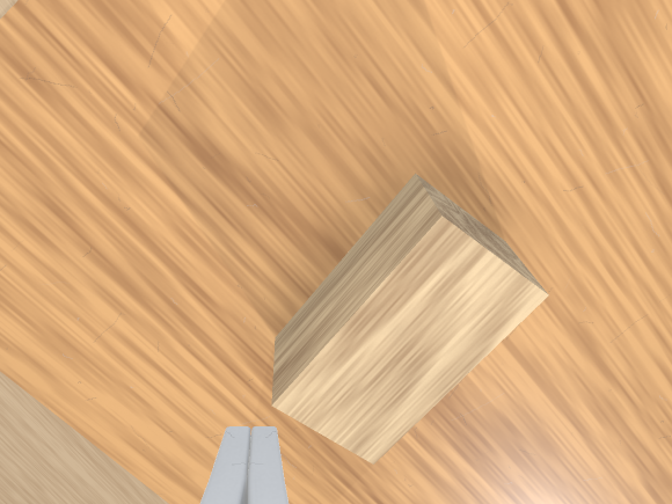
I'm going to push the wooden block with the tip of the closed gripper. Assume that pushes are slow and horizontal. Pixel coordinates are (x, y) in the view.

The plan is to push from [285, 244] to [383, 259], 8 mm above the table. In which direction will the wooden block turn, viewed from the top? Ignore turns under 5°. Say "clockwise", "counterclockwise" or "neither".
clockwise
